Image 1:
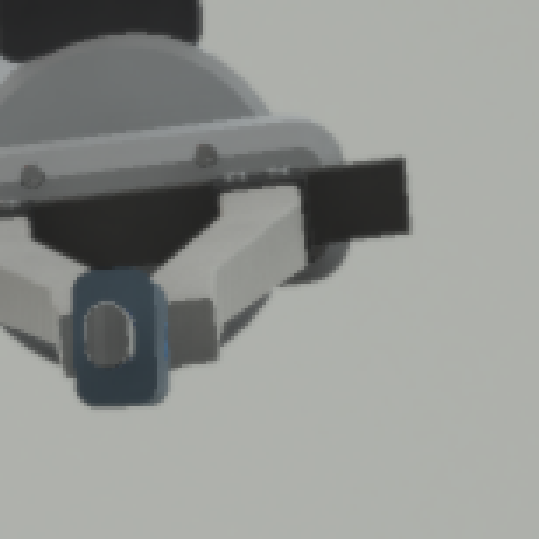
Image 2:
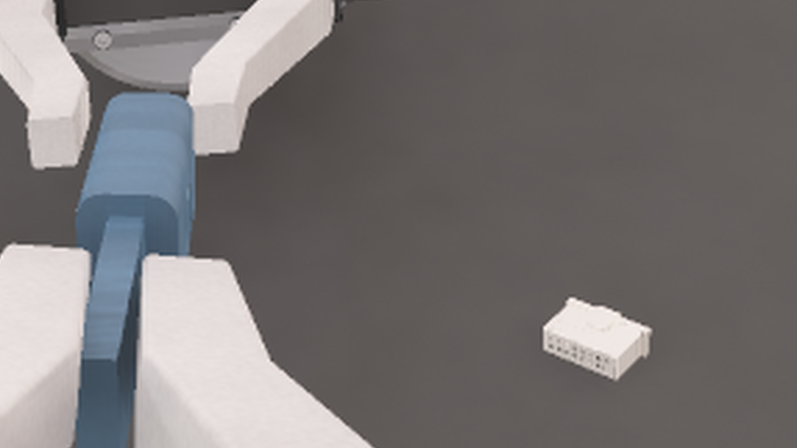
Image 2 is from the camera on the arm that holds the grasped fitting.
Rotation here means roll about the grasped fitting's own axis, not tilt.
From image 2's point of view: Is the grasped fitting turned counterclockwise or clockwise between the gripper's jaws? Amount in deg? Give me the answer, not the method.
5° counterclockwise
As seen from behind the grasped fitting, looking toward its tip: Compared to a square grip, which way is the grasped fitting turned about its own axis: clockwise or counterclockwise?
counterclockwise
